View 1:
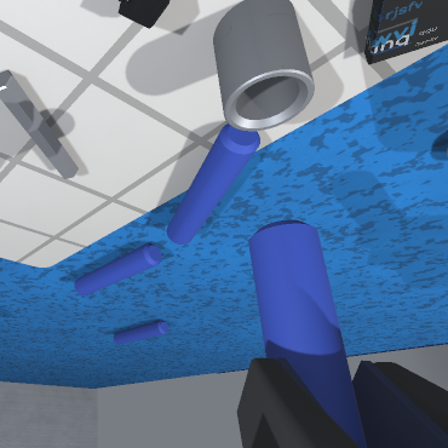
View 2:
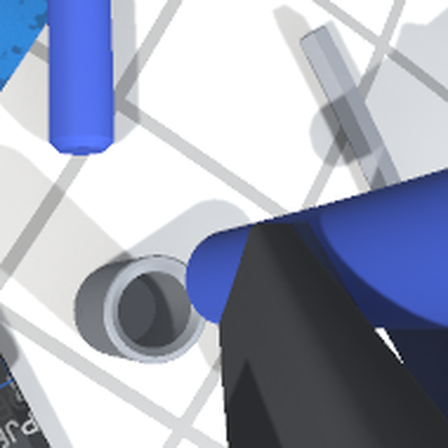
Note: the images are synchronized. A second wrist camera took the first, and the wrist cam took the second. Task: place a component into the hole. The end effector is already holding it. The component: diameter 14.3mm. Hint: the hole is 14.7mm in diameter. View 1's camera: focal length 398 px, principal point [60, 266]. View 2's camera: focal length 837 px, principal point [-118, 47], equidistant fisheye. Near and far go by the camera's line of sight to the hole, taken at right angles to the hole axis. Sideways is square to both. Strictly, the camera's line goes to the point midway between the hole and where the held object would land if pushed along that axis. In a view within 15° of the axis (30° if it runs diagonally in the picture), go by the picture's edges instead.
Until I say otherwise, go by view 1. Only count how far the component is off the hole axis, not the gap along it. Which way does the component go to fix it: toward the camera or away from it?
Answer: Toward the camera, 4 mm.
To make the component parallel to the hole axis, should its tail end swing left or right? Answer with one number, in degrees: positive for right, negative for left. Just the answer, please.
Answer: 0
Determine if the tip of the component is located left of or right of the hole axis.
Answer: Left
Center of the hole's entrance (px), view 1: [267, 104]
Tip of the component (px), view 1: [280, 230]
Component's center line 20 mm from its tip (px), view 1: [296, 313]
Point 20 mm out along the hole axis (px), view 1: [280, 170]
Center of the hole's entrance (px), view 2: [157, 309]
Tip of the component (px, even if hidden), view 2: [224, 278]
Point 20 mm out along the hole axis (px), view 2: [194, 310]
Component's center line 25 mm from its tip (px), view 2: [300, 269]
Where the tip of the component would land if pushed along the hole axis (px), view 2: [157, 284]
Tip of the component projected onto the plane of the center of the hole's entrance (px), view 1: [259, 117]
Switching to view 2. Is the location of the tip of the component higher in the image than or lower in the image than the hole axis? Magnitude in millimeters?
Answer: 5 mm higher
